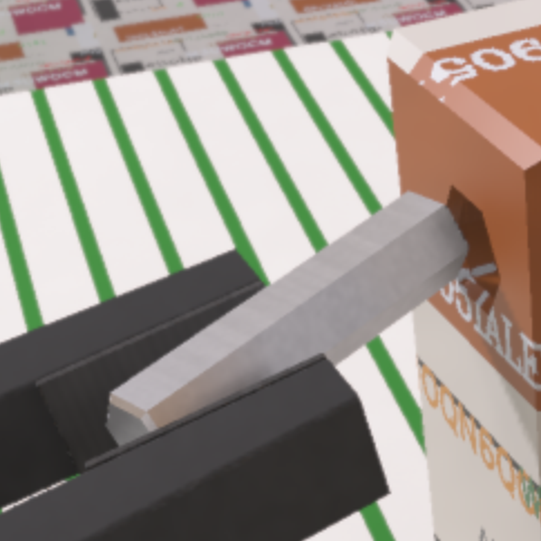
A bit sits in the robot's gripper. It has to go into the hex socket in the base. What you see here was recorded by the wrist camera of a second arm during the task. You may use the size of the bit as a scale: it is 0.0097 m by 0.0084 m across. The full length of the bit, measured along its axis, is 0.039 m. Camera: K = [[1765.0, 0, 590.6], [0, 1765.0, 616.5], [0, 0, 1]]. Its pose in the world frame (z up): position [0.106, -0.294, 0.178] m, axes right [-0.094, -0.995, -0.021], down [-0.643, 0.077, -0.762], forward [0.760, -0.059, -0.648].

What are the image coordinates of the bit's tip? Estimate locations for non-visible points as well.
(436, 231)

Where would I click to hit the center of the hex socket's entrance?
(470, 250)

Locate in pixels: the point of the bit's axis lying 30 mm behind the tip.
(213, 389)

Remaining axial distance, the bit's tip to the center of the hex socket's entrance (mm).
1.6 mm

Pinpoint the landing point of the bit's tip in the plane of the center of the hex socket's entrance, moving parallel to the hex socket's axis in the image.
(451, 227)

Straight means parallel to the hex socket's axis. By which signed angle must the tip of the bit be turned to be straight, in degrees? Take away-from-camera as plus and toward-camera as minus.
-15°

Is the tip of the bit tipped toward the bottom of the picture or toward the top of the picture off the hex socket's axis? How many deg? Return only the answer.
up, 16°

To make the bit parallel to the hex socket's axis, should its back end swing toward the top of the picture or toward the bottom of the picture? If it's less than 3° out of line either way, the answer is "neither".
up

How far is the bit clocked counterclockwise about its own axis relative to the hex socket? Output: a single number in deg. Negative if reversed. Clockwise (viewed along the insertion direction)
-1

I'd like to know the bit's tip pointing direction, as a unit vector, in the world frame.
[0.70, -0.70, 0.10]

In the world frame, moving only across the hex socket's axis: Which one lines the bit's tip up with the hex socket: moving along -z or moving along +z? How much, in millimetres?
-z, 0.7 mm

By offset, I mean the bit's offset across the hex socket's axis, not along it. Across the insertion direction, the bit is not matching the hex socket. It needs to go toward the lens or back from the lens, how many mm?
Toward the lens, 3.2 mm.

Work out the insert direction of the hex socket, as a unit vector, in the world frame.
[0.41, -0.91, 0.00]

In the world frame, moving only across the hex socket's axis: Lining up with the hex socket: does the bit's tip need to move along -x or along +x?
-x
